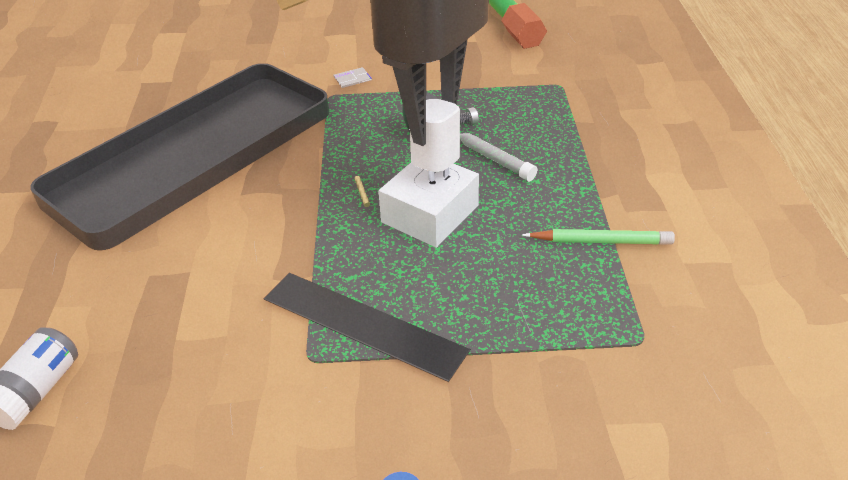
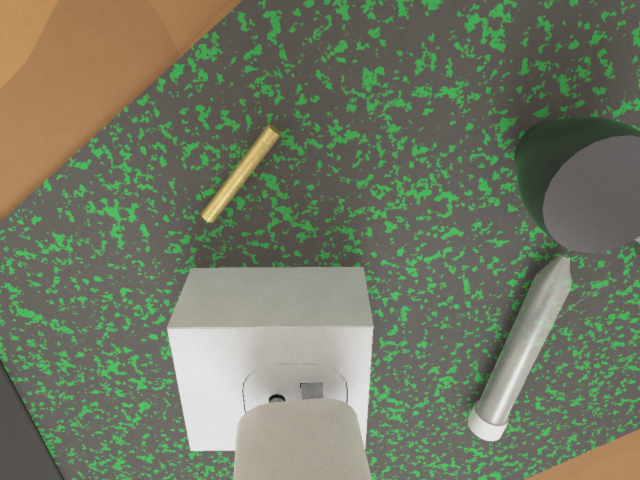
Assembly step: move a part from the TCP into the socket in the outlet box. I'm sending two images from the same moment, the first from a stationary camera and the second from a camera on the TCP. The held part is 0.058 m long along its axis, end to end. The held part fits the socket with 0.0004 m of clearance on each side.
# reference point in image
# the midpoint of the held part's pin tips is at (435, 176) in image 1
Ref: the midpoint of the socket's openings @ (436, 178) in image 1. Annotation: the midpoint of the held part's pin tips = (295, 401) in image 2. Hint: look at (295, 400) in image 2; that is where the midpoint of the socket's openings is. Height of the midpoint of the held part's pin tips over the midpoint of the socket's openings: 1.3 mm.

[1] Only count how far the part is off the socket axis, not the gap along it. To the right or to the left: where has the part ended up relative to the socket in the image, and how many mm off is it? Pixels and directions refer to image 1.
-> To the left, 1 mm

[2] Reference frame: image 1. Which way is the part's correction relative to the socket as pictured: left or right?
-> Right

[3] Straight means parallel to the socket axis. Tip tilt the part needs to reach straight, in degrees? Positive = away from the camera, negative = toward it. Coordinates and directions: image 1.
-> +6°

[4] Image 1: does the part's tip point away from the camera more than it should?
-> no

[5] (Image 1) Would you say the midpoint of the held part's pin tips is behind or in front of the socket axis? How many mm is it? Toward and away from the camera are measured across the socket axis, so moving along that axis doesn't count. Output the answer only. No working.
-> 1 mm behind

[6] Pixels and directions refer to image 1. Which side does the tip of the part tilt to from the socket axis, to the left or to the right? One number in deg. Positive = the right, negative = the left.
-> 0
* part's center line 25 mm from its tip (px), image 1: (435, 148)
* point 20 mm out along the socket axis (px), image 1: (436, 157)
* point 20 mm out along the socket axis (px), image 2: (293, 454)
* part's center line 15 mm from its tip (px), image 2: (298, 438)
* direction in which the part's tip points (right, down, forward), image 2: [-0.10, -0.42, 0.90]
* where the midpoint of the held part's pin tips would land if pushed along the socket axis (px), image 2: (295, 397)
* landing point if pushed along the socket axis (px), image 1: (435, 178)
